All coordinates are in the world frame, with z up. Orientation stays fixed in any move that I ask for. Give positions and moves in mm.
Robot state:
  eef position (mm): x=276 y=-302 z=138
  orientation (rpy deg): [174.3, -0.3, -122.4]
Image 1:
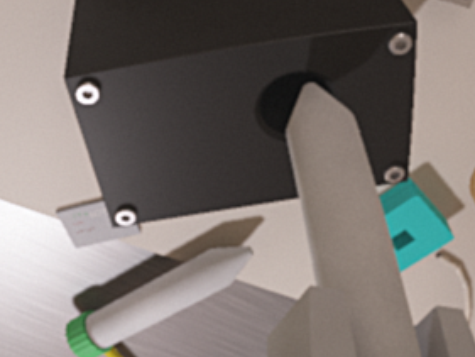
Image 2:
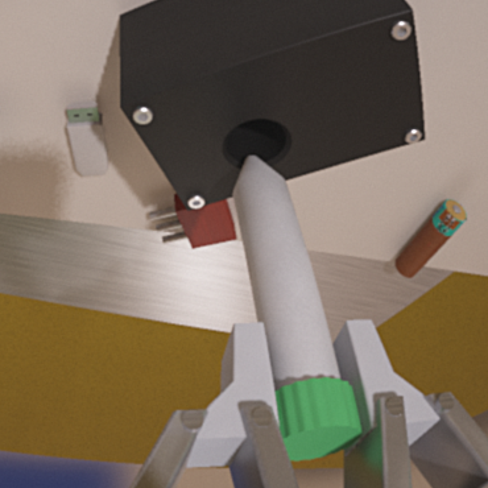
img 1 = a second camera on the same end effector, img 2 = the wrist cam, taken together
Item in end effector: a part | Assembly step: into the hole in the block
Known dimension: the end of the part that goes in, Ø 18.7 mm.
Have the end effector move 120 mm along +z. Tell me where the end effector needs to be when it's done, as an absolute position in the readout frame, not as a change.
x=276 y=-302 z=258
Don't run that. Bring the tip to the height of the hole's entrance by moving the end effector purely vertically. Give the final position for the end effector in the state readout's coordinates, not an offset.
x=276 y=-302 z=138
